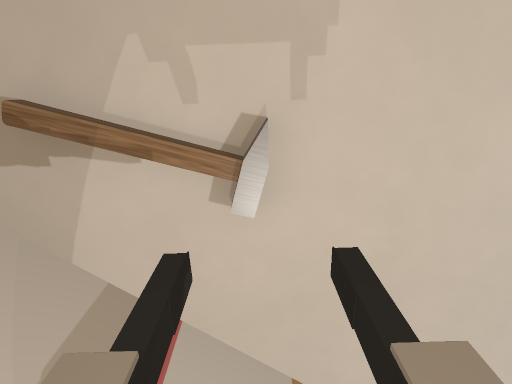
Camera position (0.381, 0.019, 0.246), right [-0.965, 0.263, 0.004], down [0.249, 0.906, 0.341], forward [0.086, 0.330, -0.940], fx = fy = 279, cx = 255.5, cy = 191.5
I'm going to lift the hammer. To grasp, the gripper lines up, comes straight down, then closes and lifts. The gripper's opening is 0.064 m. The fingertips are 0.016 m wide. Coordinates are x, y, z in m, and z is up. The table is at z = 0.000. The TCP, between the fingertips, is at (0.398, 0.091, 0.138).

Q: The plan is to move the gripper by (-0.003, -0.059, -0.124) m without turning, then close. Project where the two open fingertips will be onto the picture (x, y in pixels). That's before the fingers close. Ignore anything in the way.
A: (202, 113) and (282, 110)

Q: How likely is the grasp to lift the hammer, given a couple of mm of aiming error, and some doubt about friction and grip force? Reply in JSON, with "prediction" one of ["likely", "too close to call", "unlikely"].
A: {"prediction": "too close to call"}

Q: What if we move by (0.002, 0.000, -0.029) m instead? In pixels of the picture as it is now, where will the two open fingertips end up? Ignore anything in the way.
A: (199, 235) and (314, 231)

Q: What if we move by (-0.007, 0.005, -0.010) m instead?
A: (212, 259) and (341, 254)

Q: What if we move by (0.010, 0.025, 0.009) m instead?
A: (185, 327) and (324, 322)

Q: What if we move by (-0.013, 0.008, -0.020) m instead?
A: (226, 250) and (347, 245)

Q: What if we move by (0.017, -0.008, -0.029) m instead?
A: (167, 229) and (284, 225)

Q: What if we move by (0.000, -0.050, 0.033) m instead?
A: (107, 192) and (330, 184)

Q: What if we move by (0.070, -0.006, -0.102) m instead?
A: (134, 205) and (212, 202)

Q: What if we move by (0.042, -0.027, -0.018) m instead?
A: (100, 219) and (229, 214)
